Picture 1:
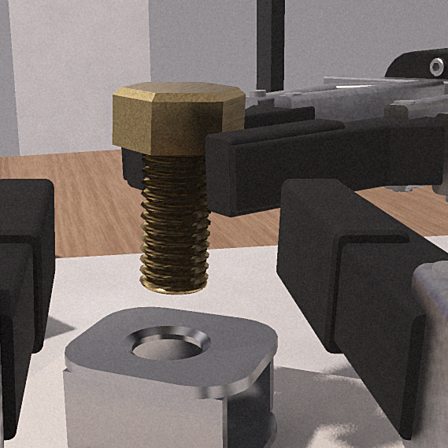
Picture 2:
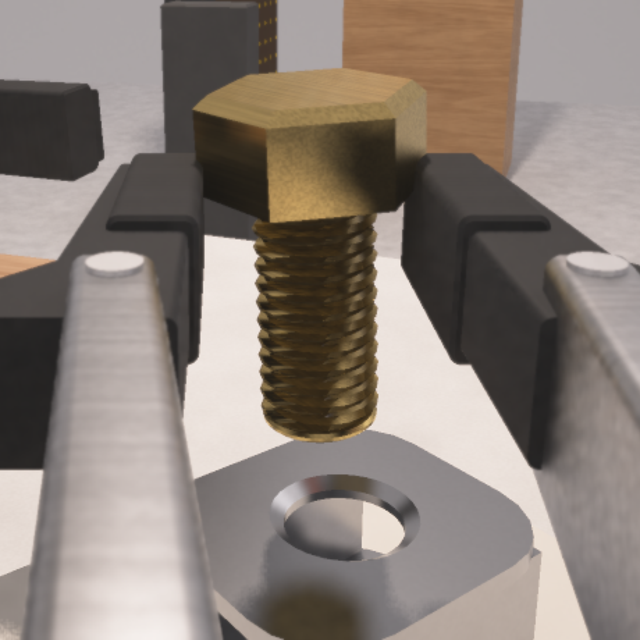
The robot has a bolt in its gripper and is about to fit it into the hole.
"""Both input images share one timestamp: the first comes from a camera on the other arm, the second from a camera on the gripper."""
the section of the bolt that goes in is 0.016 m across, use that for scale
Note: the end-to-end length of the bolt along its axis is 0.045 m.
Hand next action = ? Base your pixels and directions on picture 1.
Swing the bolt's tail end 3° to the left, pivoting on its bottom. Shift the bolt 1.9 mm to the left and 3.2 mm further from the camera. Then push it straight in.
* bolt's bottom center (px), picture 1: [173, 283]
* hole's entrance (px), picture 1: [167, 342]
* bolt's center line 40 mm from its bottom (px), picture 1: [179, 109]
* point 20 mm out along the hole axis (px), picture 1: [164, 262]
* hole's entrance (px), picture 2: [344, 514]
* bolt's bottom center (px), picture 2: [319, 413]
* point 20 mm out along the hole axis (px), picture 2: [347, 385]
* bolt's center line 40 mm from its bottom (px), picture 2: [311, 126]
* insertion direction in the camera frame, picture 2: [0.02, 0.96, 0.29]
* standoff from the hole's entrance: 15.8 mm
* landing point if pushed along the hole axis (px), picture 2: [318, 515]
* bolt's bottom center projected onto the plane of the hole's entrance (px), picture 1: [175, 347]
